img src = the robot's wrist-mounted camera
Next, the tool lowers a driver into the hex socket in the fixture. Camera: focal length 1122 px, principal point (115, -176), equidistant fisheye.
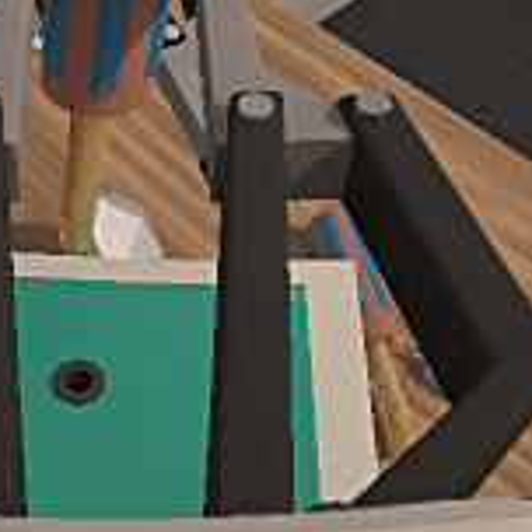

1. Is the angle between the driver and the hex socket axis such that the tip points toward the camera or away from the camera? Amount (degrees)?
Toward, 1°

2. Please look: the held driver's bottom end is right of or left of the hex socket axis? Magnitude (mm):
Right, 0.6 mm

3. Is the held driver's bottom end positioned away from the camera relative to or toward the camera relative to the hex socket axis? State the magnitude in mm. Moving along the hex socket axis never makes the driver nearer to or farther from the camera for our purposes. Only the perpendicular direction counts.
Away, 0.4 mm

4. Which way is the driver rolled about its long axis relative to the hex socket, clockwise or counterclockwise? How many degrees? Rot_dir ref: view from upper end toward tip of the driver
Unclear from this view: somewhere between 23° clockwise and 11° counterclockwise. I'd look again from closer, or from another side.

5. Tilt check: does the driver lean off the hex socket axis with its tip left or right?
Left

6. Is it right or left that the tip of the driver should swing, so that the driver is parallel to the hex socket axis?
Right

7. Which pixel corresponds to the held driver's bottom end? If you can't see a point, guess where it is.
(74, 242)

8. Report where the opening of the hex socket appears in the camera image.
(78, 380)

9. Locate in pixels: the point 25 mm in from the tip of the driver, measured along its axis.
(84, 164)

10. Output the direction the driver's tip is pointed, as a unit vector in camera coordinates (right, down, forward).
[-0.10, 0.87, 0.49]

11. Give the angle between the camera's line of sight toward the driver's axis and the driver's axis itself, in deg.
39°

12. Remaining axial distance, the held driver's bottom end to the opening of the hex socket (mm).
57.4 mm

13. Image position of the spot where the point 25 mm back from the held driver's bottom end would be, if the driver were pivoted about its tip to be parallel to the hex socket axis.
(71, 165)

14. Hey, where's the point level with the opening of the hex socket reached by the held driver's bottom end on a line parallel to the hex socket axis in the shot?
(80, 379)

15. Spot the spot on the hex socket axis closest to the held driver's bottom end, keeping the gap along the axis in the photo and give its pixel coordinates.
(72, 243)

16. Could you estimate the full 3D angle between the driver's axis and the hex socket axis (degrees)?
6°
